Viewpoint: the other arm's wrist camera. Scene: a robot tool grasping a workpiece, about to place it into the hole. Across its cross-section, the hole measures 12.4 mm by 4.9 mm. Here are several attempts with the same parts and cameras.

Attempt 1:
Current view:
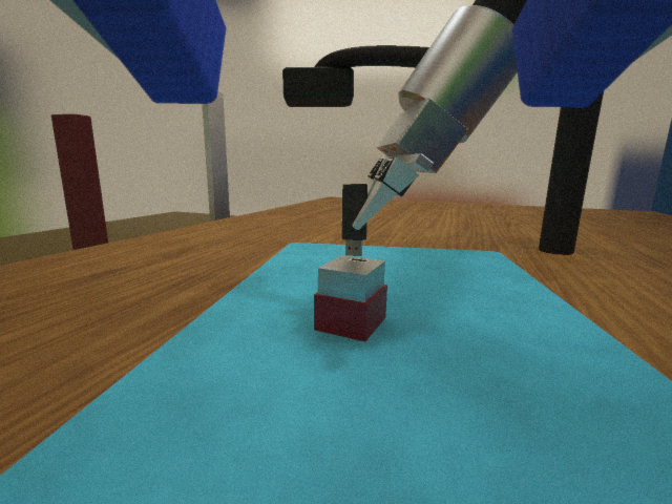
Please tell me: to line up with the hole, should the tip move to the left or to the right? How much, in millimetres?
4 mm right

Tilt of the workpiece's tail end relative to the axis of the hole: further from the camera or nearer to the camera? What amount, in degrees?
9 deg further

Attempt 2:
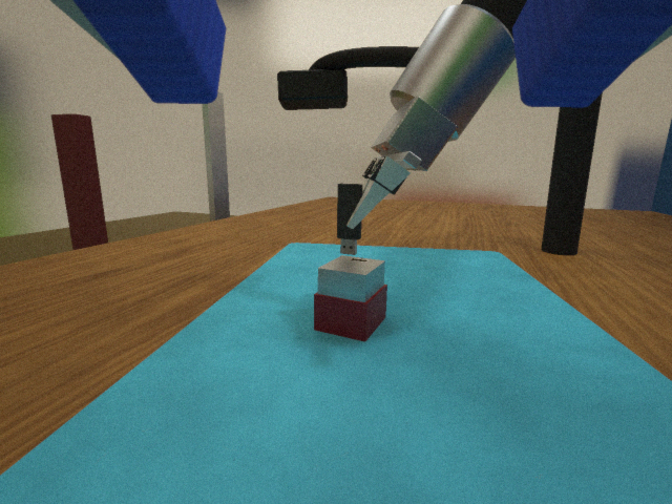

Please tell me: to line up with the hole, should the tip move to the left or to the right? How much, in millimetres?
8 mm right

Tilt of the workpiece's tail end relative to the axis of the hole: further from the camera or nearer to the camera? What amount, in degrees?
0 deg

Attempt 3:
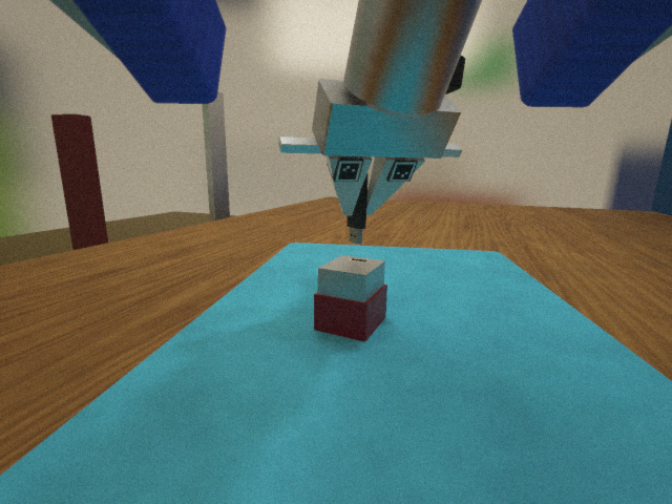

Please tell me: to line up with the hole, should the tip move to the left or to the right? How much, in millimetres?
3 mm right

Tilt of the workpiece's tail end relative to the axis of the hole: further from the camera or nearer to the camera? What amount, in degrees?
1 deg further

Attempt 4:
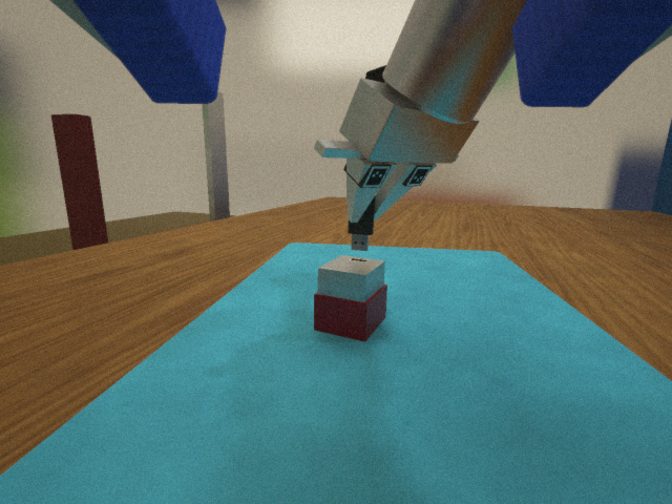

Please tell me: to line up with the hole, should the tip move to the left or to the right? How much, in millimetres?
0 mm

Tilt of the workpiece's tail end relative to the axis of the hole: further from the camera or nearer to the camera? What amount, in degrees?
5 deg further

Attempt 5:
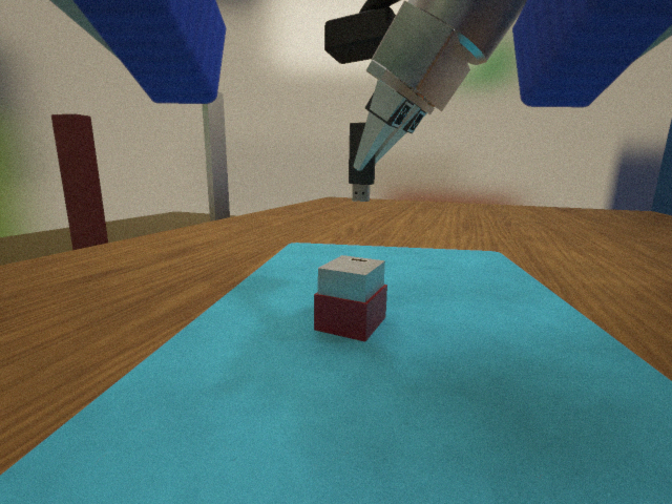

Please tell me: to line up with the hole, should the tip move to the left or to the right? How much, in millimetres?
0 mm

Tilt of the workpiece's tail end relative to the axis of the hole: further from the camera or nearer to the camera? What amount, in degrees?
0 deg
